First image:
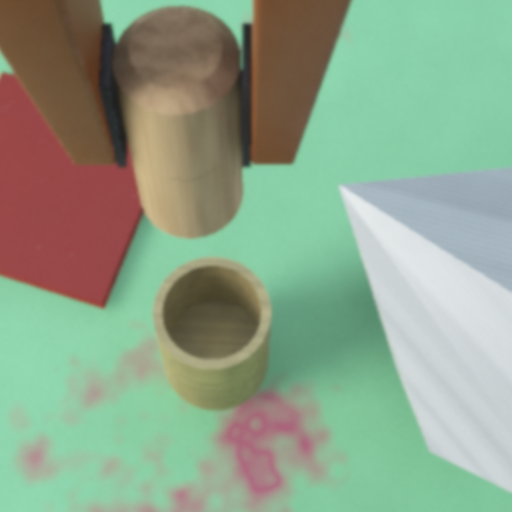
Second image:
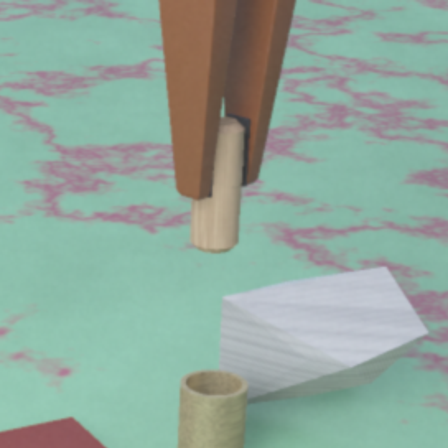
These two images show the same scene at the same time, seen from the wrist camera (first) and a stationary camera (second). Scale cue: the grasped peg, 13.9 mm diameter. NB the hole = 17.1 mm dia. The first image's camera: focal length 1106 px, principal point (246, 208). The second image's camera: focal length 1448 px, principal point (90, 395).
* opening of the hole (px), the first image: (211, 311)
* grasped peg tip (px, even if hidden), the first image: (192, 197)
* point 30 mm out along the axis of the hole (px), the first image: (205, 244)
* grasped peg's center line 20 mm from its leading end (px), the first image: (184, 126)
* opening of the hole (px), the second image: (214, 383)
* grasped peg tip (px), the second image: (214, 247)
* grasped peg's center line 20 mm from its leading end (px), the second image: (216, 180)
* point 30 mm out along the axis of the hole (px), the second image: (219, 290)
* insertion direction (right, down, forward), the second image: [-0.01, 0.90, 0.43]
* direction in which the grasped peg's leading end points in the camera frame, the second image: [0.00, 0.91, 0.42]
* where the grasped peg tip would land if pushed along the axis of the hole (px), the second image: (206, 383)
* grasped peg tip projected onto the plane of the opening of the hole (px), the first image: (204, 302)
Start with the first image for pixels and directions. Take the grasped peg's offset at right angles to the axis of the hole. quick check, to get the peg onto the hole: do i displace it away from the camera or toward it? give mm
toward the camera, 2 mm
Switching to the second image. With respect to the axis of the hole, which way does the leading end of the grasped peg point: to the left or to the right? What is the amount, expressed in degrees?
1° right
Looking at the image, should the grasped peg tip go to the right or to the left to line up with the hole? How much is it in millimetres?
2 mm right
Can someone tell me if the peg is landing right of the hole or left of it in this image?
It's landing left of it.
